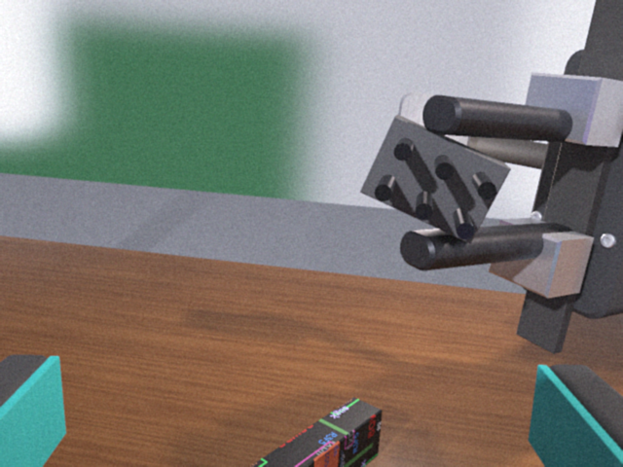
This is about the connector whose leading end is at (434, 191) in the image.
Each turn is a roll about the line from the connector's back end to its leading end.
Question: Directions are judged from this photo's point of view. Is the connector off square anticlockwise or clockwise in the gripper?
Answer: clockwise

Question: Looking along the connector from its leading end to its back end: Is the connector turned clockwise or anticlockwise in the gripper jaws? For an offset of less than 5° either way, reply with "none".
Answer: clockwise

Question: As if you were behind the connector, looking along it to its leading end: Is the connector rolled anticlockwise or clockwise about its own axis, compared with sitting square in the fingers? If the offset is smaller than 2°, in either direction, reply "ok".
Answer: anticlockwise
